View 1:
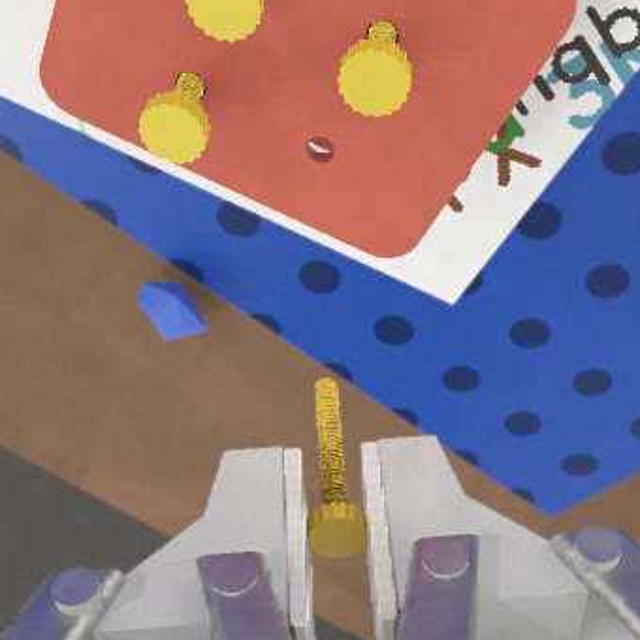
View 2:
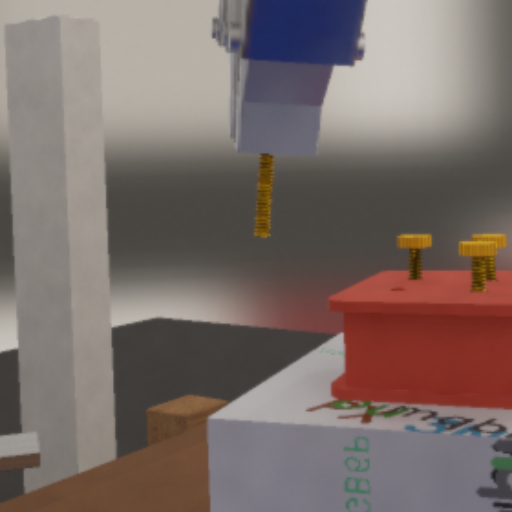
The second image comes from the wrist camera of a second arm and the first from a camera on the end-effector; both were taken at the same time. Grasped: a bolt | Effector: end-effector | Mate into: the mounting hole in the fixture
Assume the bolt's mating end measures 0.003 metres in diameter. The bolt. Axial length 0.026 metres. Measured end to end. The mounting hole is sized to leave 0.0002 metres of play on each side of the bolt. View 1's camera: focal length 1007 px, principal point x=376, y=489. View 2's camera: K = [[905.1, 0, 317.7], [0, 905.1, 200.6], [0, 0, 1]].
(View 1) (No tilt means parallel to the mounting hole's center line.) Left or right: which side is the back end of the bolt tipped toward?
Right

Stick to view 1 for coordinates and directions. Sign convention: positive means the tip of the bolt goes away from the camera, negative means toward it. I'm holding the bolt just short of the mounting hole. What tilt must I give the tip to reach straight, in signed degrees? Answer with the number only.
-6.5

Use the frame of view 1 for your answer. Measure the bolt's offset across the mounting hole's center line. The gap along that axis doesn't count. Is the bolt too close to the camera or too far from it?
Too far

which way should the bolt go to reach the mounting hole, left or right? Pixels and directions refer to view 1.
left
